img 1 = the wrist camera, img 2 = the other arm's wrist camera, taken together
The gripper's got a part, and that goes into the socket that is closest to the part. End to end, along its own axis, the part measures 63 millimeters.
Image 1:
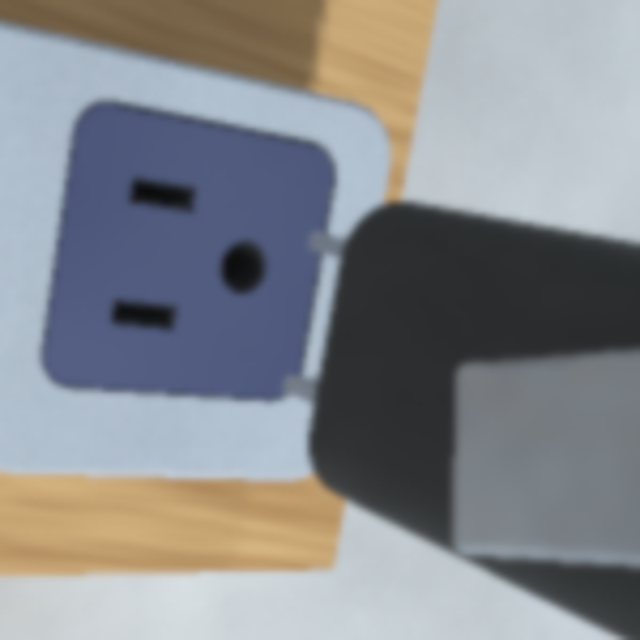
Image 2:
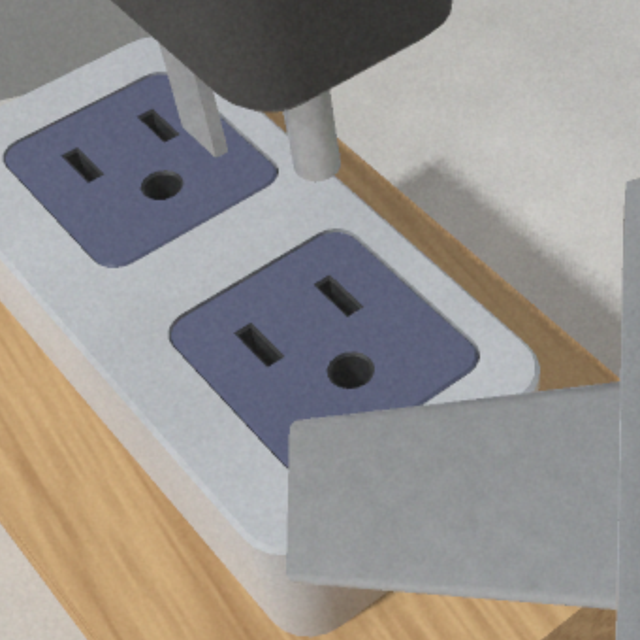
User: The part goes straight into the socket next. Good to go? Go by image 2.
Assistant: Yes. It's lined up and straight, so push it straight in.
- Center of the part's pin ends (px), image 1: (370, 320)
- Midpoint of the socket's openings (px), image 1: (196, 261)
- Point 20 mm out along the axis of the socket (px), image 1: (297, 294)
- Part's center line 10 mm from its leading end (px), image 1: (436, 342)
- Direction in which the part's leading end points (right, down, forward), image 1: [-0.61, -0.27, 0.74]
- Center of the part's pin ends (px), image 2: (284, 139)
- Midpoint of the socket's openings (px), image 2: (322, 342)
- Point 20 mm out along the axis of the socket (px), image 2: (301, 227)
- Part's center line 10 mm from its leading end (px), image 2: (268, 56)
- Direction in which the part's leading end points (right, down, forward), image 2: [0.02, 0.53, 0.85]
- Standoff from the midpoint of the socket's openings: 32 mm
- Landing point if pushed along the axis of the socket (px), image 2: (322, 343)
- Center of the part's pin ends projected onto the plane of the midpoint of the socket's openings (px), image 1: (197, 262)
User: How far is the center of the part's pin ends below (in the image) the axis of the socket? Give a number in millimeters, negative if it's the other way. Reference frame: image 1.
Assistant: 0
